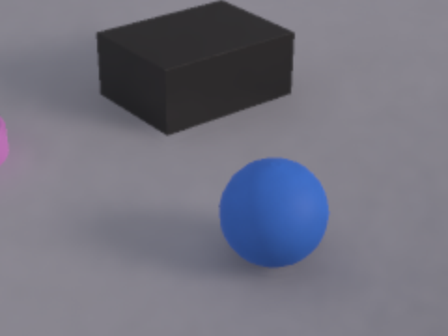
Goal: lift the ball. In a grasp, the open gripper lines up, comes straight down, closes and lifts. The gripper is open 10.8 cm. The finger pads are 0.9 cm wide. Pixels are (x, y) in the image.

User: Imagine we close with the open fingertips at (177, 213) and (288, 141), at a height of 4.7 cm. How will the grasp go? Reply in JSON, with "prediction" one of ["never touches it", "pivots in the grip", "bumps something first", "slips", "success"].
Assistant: {"prediction": "slips"}
